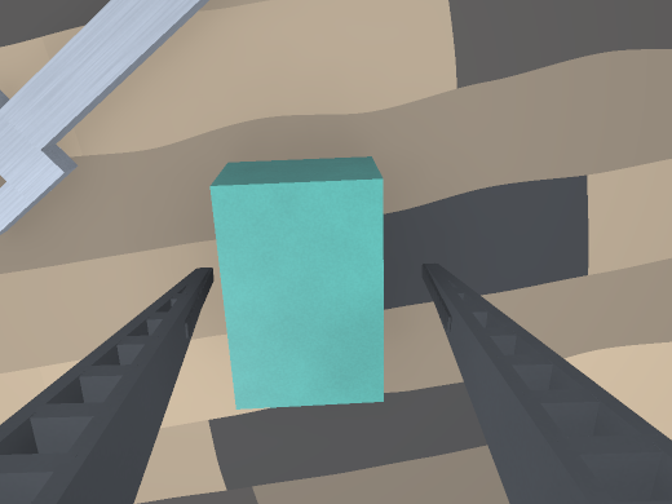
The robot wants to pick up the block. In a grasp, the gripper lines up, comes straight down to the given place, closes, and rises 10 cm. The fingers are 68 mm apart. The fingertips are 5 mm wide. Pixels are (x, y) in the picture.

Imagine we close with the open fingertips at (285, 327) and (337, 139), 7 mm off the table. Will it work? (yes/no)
no
